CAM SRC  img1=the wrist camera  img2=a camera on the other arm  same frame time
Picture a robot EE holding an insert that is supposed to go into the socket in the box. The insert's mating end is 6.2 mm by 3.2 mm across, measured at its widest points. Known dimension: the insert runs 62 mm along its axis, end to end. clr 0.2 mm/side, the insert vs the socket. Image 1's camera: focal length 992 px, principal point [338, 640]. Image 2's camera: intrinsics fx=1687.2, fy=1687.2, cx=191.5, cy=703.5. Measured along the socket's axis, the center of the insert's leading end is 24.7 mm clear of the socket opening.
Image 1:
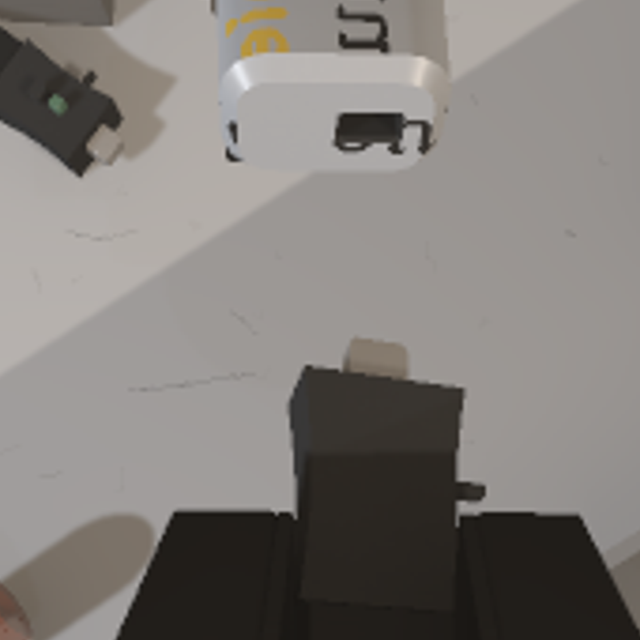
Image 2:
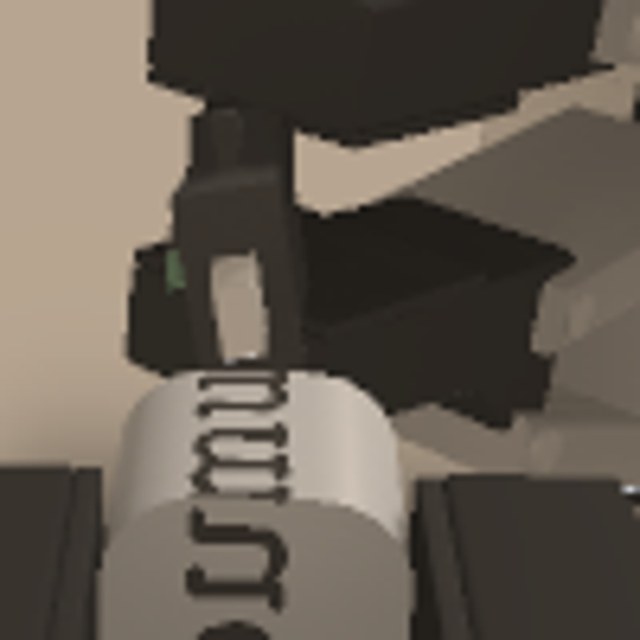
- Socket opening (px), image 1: [370, 128]
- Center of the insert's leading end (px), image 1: [374, 347]
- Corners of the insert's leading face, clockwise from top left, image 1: [353, 336], [403, 344], [395, 358], [346, 350]
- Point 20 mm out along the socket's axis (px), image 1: [380, 296]
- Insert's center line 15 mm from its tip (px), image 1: [374, 484]
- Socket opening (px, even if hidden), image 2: [259, 485]
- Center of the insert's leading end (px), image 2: [237, 323]
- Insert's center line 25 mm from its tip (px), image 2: [248, 216]
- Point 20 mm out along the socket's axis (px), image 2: [261, 343]
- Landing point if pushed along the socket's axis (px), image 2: [231, 494]
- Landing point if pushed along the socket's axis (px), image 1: [362, 139]
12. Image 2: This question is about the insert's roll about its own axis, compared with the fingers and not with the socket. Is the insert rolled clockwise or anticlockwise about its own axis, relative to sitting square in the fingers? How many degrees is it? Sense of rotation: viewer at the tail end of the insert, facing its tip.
15° clockwise
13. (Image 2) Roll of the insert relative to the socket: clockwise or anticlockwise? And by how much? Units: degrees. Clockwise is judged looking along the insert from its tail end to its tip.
11° clockwise
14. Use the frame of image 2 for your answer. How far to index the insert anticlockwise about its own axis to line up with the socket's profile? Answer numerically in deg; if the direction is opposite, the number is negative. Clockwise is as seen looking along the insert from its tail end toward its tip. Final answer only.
11
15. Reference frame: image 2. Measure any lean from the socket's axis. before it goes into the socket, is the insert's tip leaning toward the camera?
yes
